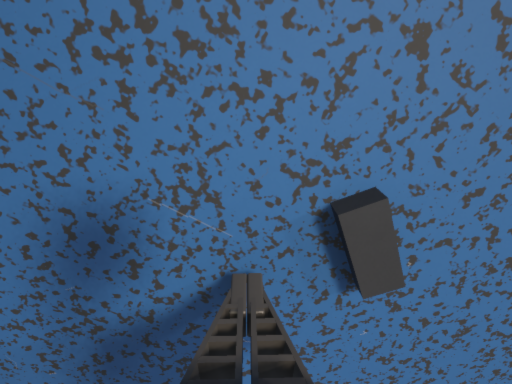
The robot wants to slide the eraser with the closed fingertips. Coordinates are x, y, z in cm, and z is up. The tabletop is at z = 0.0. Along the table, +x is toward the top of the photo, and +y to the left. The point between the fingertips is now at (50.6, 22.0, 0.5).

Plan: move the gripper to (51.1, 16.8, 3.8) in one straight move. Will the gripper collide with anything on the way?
No.
